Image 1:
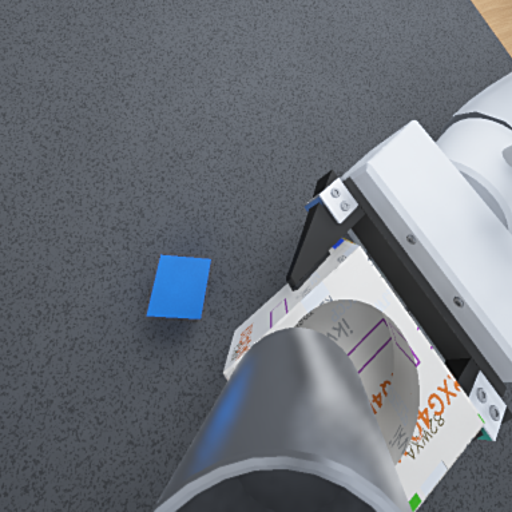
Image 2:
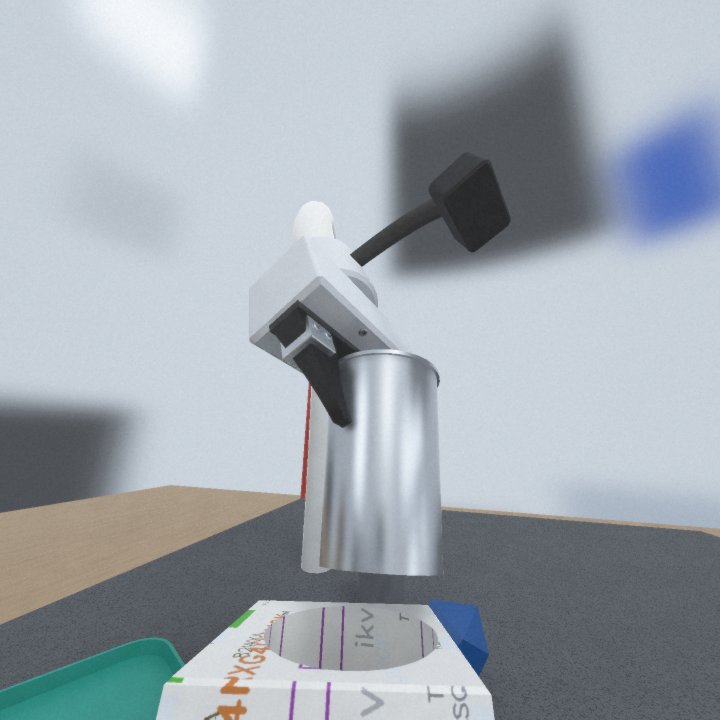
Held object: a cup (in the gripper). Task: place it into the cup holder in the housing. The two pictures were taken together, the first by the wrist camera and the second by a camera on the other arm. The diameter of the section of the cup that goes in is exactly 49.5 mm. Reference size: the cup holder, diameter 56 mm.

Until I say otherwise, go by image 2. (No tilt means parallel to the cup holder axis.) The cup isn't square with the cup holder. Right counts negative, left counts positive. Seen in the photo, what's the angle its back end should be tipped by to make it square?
2°

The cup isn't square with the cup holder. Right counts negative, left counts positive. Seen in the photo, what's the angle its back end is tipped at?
-2°

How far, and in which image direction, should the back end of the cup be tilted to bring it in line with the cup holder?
2° to the left

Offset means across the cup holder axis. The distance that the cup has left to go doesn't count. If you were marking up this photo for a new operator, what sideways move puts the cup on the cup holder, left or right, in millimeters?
Left, 10.4 mm

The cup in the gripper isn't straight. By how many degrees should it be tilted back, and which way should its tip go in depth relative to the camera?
5°, tip away from the camera

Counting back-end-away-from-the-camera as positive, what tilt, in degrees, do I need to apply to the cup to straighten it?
-5 degrees

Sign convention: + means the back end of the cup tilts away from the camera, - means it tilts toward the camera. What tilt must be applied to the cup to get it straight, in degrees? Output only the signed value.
-5

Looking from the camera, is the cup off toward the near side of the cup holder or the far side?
Far side

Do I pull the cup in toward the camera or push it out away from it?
Pull it in toward the camera, 17.7 mm.
